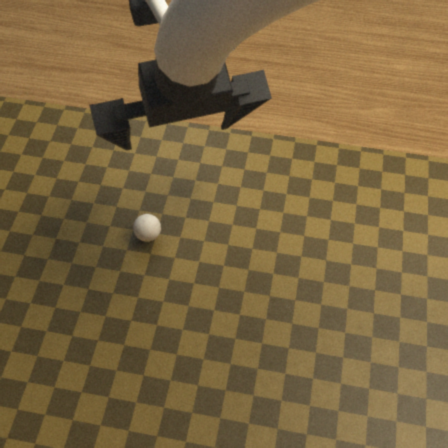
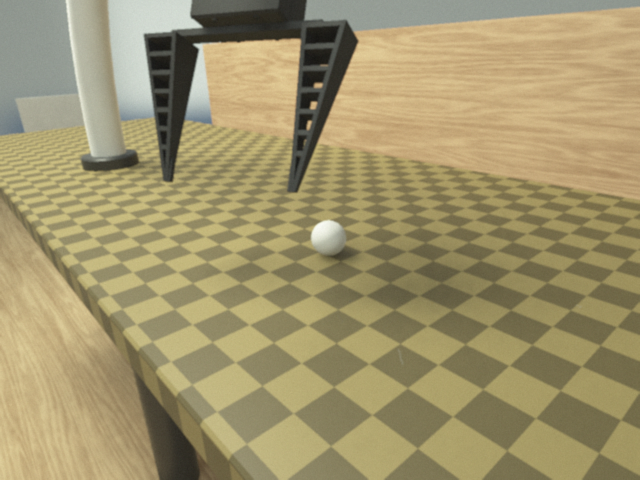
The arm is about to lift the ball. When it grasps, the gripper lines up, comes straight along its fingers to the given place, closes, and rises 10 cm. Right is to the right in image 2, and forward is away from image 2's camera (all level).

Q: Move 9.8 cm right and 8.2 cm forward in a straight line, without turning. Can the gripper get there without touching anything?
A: Yes.
